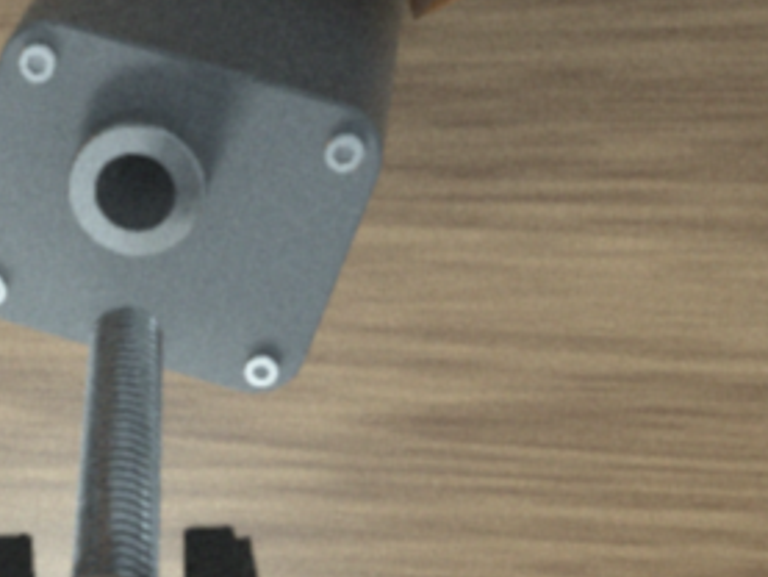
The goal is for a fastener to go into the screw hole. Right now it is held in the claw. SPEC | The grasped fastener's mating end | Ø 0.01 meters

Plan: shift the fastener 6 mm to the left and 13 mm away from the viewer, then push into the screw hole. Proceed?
No. That move goes the wrong way. Swing the fastener's back end 9 degrees to the left and 3 degrees away from the viewer, pivoting on its tip. Shift the fastener 6 mm to the left and 13 mm toward the viewer. Then guide it straight in.
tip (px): [126, 335]
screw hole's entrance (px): [134, 193]
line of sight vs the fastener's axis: 31 degrees
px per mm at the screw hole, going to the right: 7.5
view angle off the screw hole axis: 27 degrees
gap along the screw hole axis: 12 mm
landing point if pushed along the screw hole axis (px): [141, 292]
